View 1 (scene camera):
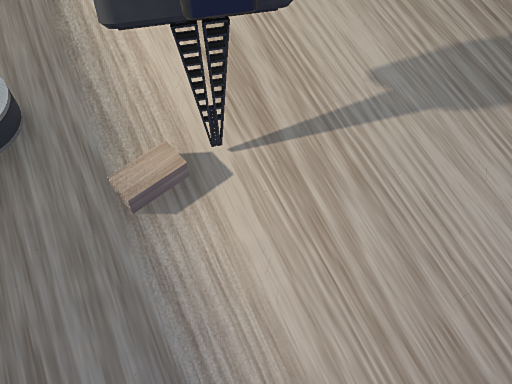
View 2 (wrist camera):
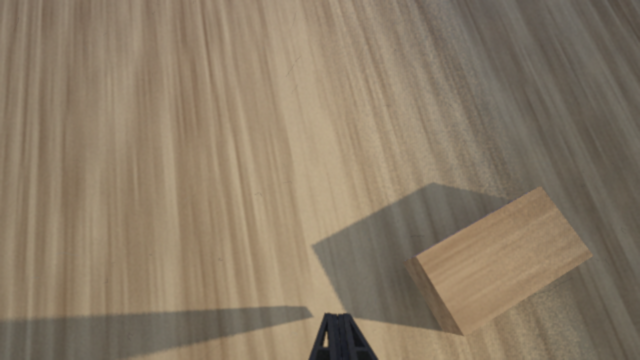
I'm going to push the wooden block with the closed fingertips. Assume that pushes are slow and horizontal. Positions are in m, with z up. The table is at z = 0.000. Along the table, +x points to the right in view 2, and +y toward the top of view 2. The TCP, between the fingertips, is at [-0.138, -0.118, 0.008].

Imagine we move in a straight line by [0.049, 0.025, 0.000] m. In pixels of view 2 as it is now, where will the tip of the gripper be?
[453, 253]

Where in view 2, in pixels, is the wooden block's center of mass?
[491, 259]

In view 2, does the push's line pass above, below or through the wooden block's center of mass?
Above it

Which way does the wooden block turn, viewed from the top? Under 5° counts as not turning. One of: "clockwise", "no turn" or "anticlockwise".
clockwise

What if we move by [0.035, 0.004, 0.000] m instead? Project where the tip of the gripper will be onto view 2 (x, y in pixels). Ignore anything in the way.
[425, 308]
